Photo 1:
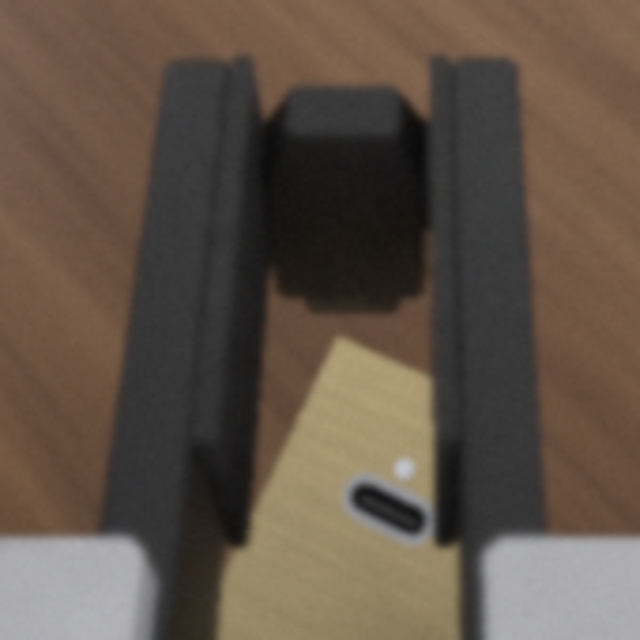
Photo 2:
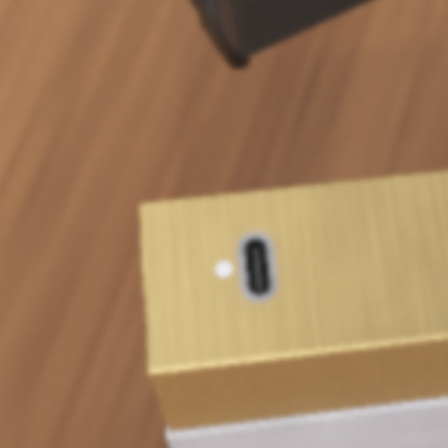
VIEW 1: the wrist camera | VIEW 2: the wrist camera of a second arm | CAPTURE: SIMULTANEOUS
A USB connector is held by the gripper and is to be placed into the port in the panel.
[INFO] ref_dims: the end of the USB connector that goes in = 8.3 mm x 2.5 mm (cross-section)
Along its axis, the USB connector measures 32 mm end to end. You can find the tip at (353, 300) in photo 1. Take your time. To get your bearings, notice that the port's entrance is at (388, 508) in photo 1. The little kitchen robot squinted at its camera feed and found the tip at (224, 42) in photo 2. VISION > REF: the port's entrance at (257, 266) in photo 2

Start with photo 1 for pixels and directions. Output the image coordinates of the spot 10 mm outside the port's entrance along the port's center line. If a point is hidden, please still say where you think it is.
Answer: (386, 476)
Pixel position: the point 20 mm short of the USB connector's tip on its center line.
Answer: (347, 189)
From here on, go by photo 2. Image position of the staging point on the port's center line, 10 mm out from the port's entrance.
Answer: (251, 229)
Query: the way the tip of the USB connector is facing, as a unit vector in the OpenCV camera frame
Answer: [-0.07, 0.50, 0.86]
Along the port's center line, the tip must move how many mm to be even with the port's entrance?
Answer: 51 mm
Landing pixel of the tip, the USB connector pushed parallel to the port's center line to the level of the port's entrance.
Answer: (263, 277)
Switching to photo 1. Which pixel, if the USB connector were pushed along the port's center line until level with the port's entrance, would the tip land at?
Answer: (371, 507)
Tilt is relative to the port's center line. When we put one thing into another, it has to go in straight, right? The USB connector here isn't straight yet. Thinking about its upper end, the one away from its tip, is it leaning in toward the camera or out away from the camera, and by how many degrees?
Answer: In toward the camera, 2 degrees.
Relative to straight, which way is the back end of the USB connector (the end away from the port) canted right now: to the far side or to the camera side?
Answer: Camera side
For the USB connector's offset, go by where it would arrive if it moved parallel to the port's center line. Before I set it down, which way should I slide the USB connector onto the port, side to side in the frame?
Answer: Right
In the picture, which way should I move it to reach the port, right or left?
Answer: right
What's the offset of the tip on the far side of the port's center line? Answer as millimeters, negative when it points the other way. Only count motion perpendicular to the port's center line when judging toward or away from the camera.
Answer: 0
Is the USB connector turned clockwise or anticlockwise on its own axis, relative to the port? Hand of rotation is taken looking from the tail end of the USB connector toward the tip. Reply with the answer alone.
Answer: Anticlockwise
